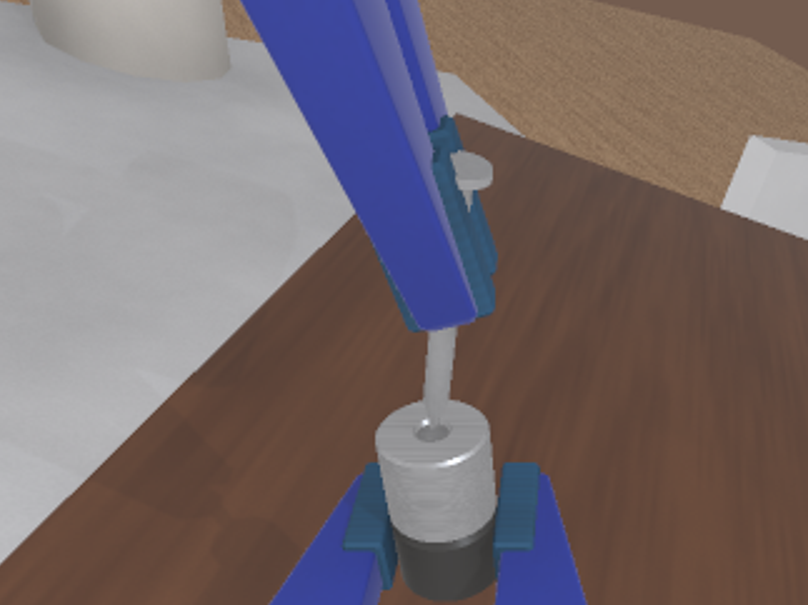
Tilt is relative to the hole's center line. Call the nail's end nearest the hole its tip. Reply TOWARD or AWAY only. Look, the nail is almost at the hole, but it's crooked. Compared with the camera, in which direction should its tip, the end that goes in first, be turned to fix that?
TOWARD

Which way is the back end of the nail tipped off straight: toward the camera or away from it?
The back end is tipped toward the camera.

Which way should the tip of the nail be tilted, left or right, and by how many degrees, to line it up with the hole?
Right, 11 degrees

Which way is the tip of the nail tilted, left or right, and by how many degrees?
Left, 11 degrees

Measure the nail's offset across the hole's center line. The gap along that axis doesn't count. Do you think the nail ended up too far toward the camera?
Yes

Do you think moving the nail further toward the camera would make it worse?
Yes

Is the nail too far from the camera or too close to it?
Too close to the camera, by 1.6 mm.
